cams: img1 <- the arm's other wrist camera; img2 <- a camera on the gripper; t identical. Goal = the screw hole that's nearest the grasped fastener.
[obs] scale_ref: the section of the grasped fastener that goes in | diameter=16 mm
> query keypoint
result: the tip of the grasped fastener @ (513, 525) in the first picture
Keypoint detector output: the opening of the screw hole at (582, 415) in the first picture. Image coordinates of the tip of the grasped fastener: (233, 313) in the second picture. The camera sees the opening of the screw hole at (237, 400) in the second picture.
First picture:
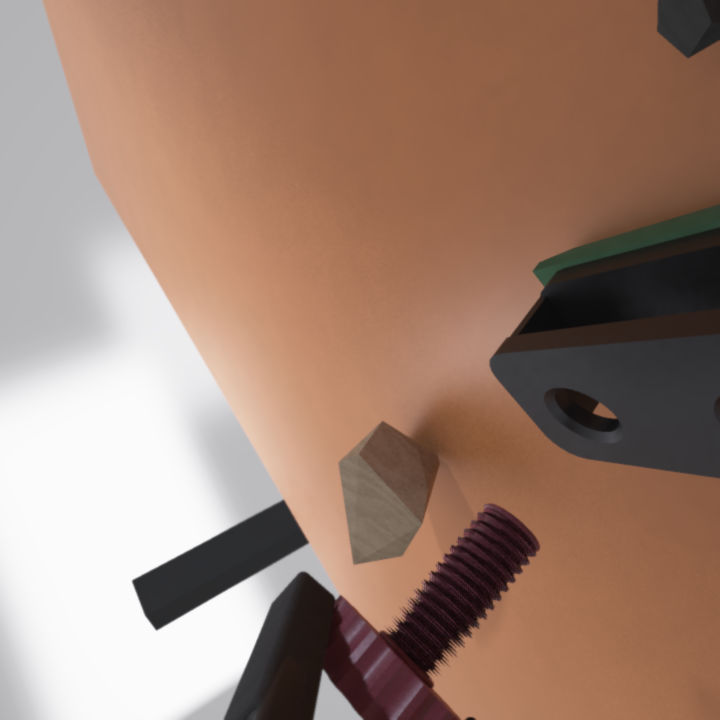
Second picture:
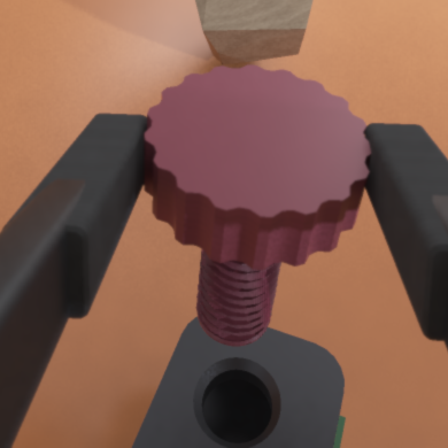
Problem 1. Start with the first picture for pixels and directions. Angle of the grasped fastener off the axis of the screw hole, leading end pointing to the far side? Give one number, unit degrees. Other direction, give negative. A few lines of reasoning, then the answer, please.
If it were straight, the grasped fastener would be seen about 75° from end-on
It's seen about 75° from end-on
Its back end leans 75 - 75 = 0°
=> 0
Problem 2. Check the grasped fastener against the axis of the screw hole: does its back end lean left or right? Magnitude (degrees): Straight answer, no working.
5° left
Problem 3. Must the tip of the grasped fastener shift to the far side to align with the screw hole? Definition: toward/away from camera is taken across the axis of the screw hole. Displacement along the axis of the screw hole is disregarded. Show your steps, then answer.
The first picture: leading end at (513, 525), screw hole at (582, 415)
The second picture: leading end at (233, 313), screw hole at (237, 400)
Let g be the gap along the axis, d the offset away from the first picture's camera, and s the offset to the right in the first picture
s ≈ 0.4 mm
In the first picture it looks 30.5 mm out along the axis: 0.88 g + 0.47 d = 30.5
In the second picture it looks 15.9 mm out along the axis: 0.44 g + 0.84 d - 0.33 s = 15.9
Solving: g = 34.0 mm, d = 1.3 mm
=> No
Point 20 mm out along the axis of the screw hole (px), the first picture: (542, 477)
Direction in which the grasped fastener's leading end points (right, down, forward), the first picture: [0.69, -0.67, 0.29]
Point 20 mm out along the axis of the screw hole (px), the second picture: (237, 354)
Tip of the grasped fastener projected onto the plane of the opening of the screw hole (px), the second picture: (233, 394)
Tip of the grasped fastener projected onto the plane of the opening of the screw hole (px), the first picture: (581, 419)
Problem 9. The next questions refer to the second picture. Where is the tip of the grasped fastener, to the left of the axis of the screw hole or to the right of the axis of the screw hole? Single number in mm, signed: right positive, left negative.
-1.0
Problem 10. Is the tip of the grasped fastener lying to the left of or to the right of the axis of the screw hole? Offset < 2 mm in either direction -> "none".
none
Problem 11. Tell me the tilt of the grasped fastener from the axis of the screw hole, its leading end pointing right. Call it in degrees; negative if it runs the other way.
-5
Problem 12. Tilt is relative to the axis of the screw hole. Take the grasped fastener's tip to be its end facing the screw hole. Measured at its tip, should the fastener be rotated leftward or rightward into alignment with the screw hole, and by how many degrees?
Rightward, 5°
